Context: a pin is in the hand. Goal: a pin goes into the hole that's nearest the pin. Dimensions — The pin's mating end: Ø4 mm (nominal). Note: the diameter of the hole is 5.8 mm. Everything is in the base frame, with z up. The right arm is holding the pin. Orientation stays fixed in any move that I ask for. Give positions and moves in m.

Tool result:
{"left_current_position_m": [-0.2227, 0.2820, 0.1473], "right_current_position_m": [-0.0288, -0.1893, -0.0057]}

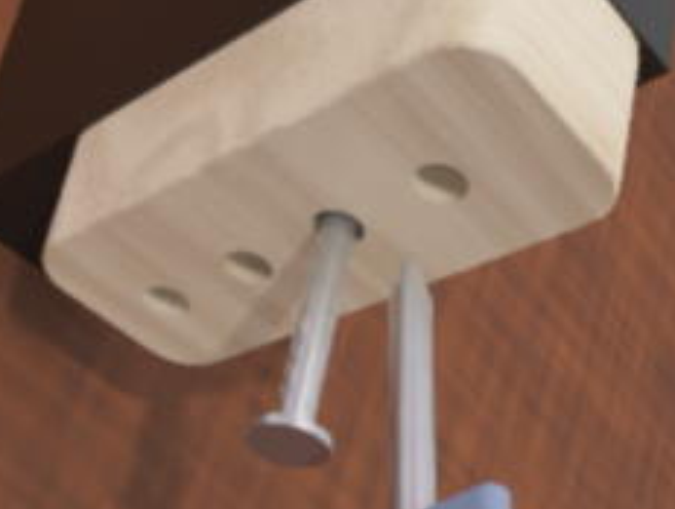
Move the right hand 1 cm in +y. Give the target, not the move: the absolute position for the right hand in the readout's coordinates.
[-0.0288, -0.1793, -0.0057]
